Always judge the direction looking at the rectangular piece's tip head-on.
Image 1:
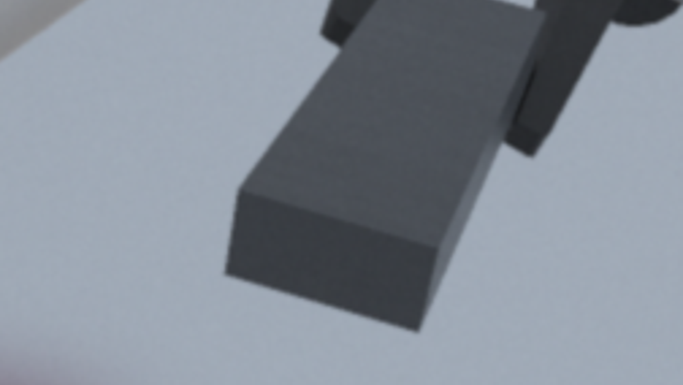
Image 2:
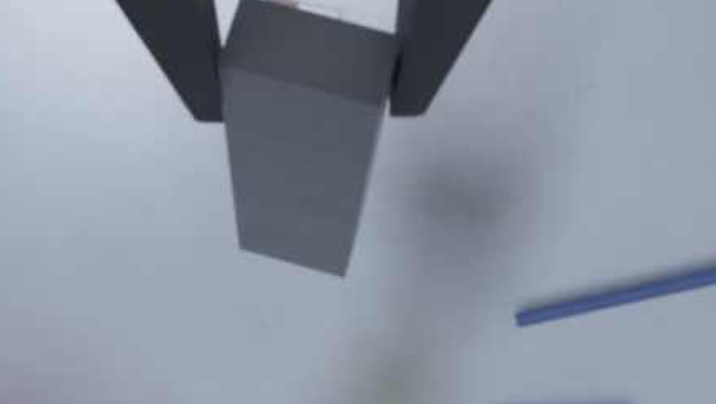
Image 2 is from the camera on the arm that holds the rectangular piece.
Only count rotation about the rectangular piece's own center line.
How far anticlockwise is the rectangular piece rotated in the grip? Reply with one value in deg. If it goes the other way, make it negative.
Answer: +17.1
